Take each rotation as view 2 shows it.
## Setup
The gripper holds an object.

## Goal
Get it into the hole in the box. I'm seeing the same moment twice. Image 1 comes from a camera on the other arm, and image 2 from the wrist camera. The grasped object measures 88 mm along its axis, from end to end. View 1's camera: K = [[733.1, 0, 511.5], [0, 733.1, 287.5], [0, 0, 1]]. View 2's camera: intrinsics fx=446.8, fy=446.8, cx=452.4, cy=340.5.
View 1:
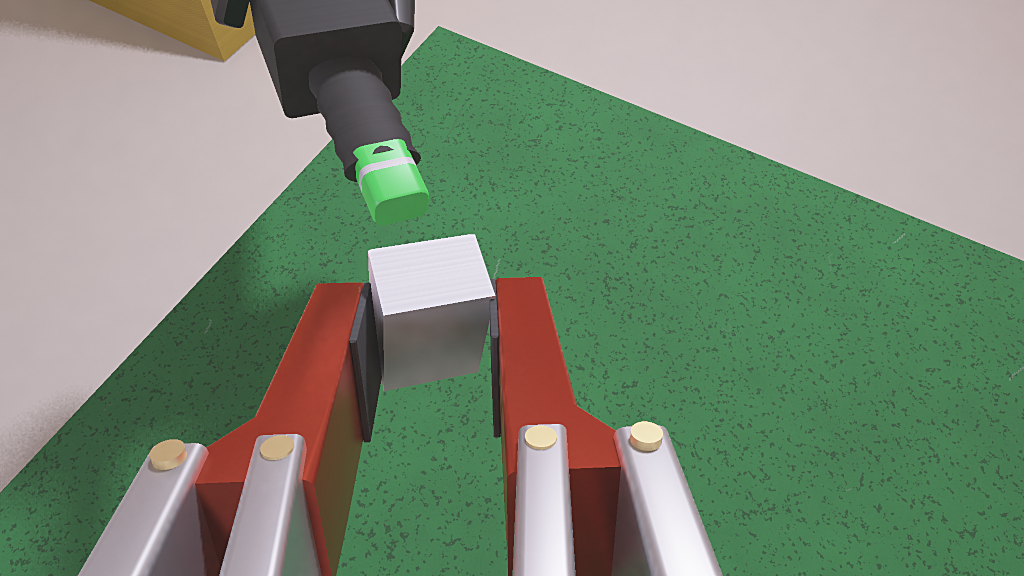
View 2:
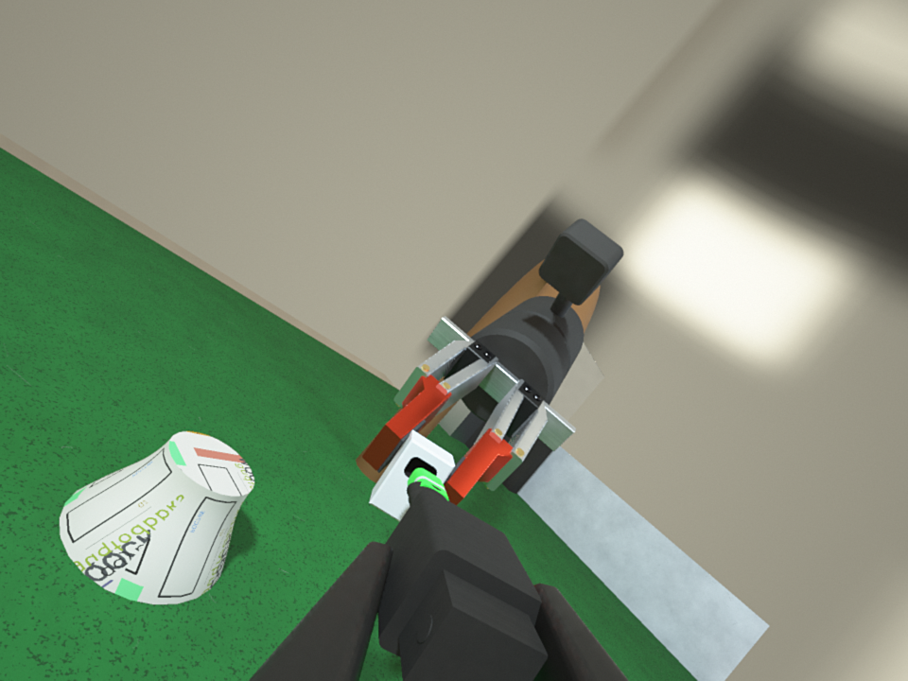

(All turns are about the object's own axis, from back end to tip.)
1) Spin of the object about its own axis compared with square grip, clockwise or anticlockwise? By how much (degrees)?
20.0 deg clockwise
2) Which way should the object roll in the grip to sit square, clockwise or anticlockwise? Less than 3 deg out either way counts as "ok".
anticlockwise
